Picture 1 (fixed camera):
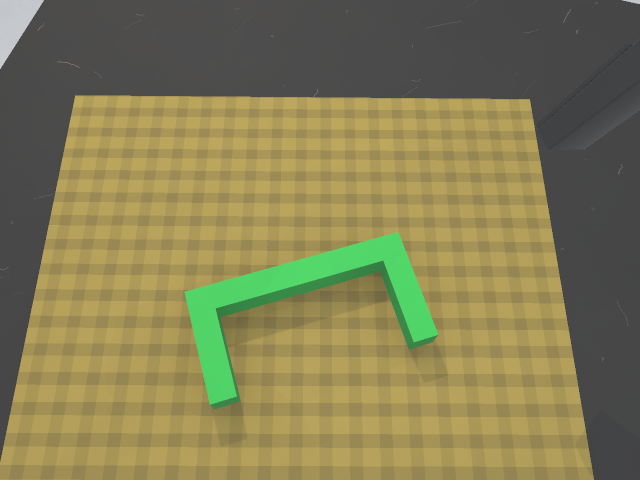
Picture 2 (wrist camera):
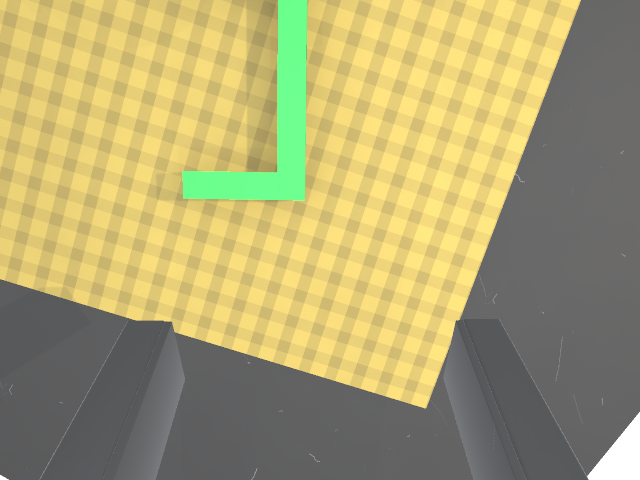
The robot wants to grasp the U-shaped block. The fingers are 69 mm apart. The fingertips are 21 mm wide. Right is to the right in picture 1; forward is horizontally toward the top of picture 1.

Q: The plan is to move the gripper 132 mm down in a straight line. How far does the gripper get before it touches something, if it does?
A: All the way
